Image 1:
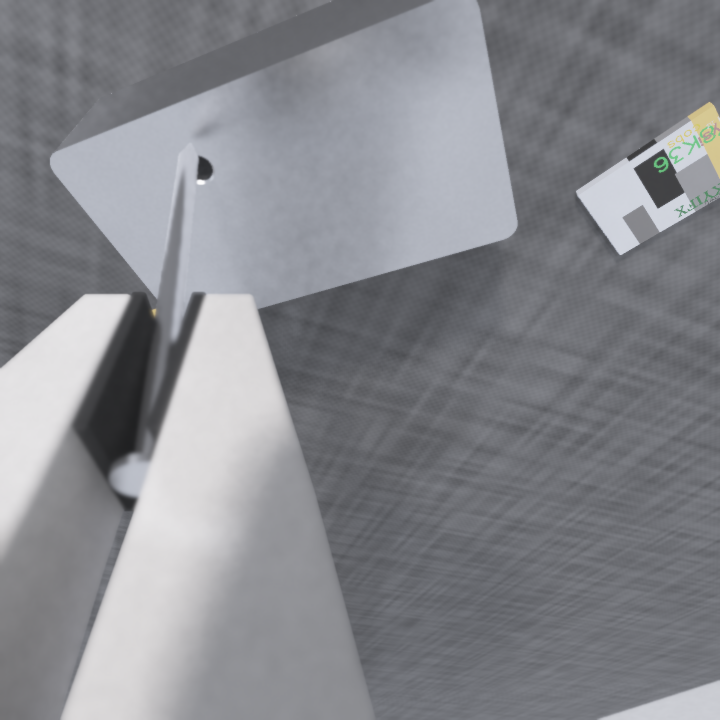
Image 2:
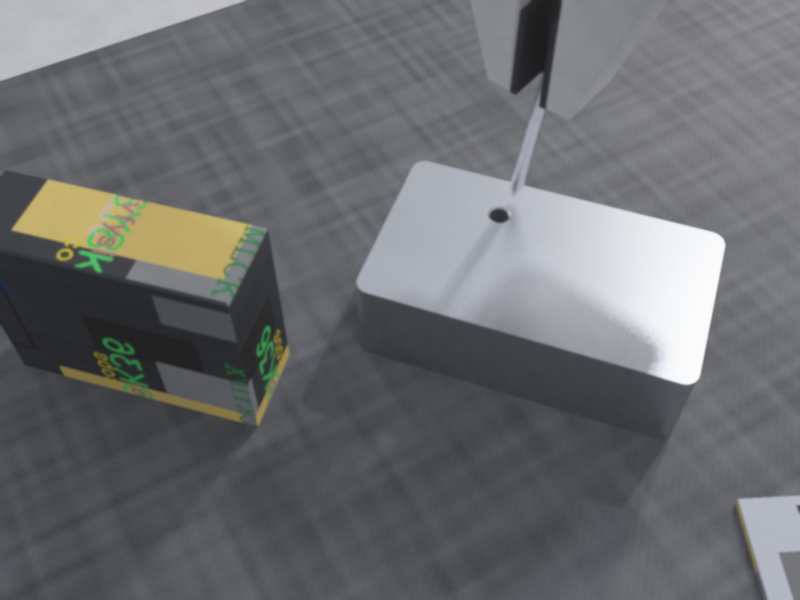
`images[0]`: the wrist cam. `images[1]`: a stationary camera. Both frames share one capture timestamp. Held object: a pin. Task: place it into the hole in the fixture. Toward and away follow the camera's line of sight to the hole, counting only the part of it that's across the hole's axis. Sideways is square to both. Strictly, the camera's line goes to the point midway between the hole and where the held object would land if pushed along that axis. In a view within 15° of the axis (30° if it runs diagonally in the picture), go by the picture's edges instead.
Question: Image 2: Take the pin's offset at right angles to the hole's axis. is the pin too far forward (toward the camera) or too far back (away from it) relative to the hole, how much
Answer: too far back, 5.0 mm

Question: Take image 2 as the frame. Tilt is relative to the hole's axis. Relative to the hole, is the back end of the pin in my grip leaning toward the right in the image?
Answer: Yes

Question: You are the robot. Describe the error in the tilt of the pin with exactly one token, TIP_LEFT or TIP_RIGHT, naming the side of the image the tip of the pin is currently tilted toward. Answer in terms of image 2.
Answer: TIP_LEFT

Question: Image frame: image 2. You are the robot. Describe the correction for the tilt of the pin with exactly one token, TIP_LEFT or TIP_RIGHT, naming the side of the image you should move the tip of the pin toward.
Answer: TIP_RIGHT

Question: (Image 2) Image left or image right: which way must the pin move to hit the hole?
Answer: Image left

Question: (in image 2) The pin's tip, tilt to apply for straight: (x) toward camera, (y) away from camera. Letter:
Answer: x

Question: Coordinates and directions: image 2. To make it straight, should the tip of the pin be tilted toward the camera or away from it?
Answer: The tip should be tilted 7° toward the camera.
